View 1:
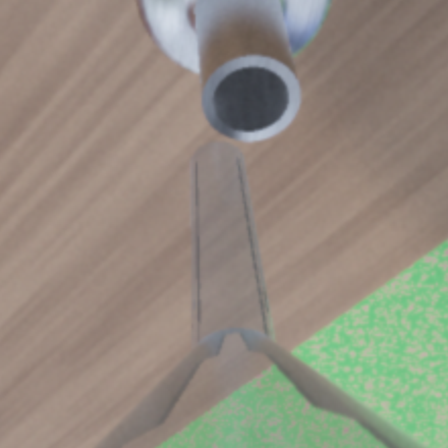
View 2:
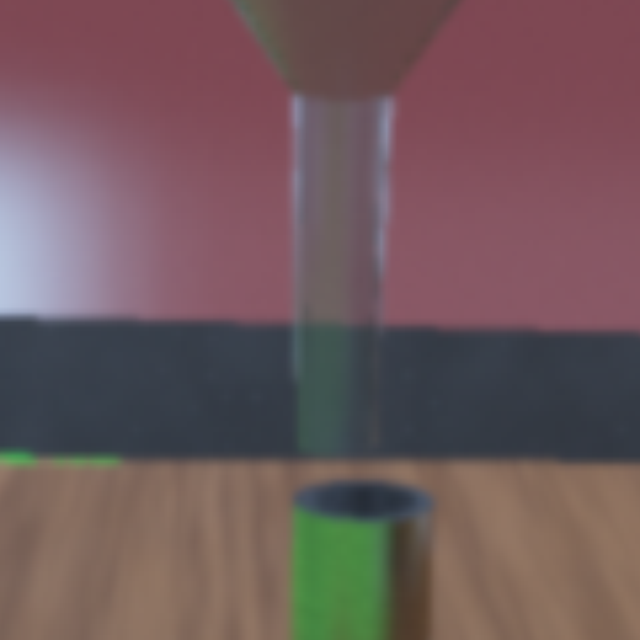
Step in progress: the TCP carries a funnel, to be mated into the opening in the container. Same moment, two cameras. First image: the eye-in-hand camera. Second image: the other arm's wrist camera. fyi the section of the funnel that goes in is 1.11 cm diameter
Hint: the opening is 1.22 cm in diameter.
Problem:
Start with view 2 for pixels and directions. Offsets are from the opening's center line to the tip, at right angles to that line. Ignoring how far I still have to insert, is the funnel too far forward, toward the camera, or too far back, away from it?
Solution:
It's too far back.
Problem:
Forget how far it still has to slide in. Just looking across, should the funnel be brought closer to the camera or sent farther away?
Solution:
closer
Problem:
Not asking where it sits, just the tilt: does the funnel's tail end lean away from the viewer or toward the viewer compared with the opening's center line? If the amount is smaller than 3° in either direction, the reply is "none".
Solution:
none
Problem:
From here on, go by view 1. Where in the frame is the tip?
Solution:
(217, 163)
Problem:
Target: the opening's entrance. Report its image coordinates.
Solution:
(251, 100)
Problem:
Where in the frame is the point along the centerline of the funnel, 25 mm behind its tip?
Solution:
(226, 269)
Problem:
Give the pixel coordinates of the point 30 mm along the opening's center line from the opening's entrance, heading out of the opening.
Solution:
(269, 225)
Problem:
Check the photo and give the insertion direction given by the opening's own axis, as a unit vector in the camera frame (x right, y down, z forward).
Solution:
[-0.06, -0.71, 0.70]
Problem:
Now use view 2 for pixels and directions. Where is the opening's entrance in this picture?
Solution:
(363, 499)
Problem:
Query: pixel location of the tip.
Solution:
(336, 446)
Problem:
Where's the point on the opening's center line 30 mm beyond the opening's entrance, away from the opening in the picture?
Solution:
(369, 233)
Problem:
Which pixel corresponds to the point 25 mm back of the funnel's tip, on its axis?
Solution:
(340, 234)
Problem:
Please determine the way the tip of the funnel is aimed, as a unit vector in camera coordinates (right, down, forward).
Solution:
[-0.02, 0.99, 0.10]
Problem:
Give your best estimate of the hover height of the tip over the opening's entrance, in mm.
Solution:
3.0
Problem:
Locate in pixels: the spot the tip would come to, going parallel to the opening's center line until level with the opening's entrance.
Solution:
(335, 471)
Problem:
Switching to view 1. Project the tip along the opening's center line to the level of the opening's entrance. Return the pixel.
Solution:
(216, 152)
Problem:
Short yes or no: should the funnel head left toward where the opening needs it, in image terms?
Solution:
No
